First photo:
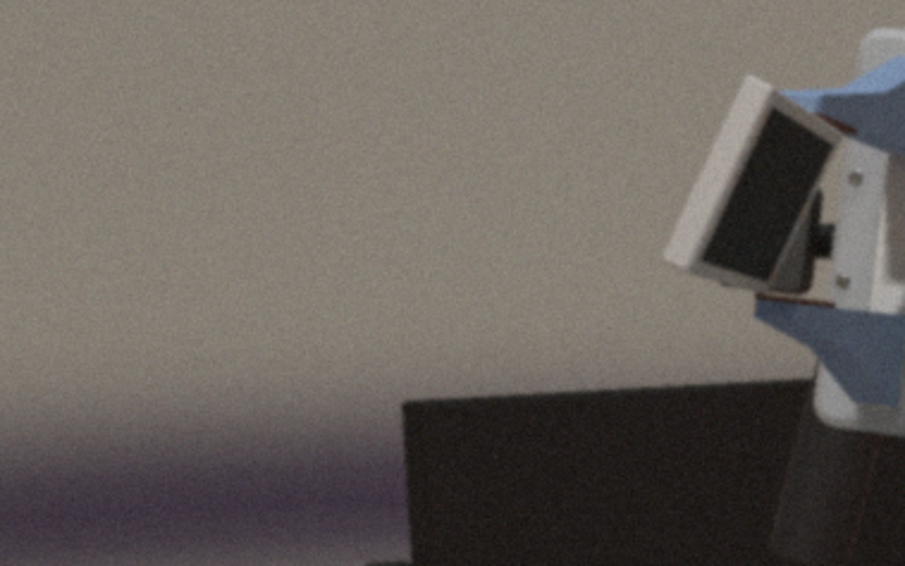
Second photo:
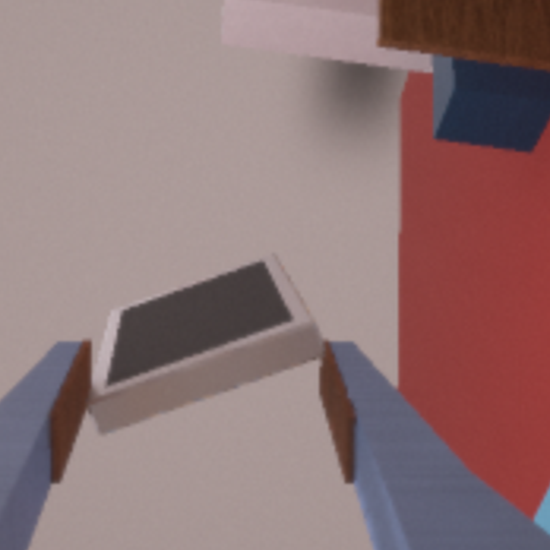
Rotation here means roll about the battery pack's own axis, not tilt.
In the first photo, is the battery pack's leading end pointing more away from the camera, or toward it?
Toward

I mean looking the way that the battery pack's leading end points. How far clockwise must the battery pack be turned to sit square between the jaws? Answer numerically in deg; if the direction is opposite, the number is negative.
19

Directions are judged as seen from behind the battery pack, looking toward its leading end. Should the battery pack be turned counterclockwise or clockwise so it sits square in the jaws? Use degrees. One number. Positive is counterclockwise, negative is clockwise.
-19
